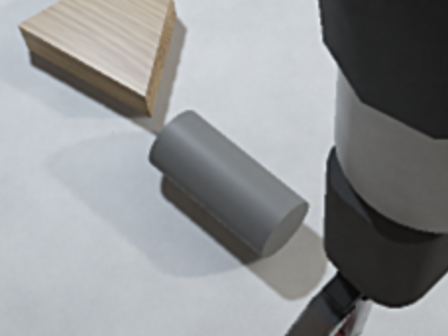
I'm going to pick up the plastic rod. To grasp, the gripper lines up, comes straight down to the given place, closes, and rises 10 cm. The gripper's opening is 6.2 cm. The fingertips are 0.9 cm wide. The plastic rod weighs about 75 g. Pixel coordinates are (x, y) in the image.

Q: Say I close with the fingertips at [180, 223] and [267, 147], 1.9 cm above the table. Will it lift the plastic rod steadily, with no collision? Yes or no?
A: Yes
